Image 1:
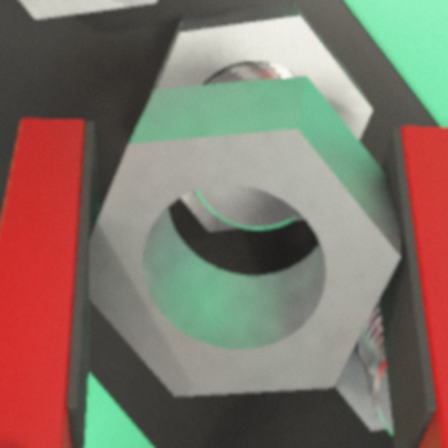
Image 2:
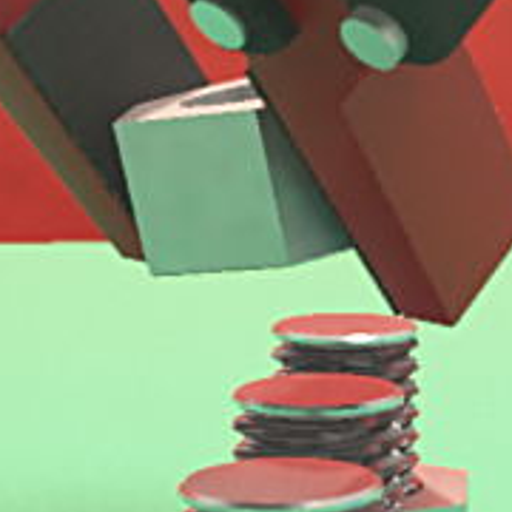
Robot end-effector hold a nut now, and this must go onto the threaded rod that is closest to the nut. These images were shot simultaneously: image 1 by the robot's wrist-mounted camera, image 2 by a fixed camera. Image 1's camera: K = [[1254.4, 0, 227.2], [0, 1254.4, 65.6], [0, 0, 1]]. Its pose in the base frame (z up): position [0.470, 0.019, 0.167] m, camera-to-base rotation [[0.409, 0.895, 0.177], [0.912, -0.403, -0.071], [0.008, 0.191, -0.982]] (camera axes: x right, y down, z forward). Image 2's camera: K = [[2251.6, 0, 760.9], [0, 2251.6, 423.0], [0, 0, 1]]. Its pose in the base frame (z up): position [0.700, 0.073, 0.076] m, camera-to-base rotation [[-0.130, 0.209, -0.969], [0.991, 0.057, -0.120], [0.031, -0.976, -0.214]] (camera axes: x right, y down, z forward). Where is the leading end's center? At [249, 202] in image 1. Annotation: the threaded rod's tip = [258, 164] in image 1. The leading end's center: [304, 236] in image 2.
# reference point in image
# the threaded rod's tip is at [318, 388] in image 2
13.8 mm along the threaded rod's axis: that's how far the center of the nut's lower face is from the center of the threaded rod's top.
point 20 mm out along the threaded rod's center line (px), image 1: [265, 220]
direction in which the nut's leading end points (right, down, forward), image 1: [0.12, -0.34, 0.93]
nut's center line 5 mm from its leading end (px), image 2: [292, 182]
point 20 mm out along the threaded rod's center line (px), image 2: [315, 169]
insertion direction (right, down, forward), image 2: [-0.03, 0.98, 0.21]
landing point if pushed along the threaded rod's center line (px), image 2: [306, 387]
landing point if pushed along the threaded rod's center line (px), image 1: [245, 164]
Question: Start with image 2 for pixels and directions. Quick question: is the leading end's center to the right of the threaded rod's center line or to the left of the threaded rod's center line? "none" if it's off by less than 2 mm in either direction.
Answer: none
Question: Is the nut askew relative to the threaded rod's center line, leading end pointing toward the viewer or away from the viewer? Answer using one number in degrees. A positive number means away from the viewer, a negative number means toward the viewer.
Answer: 1
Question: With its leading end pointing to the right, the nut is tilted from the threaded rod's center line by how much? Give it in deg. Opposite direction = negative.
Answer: 11
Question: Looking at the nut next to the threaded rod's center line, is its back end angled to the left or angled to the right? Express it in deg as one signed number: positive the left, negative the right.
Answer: 11
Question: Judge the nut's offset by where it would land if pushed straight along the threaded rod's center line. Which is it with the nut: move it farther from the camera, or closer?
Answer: Move it closer to the camera, 0.9 mm.
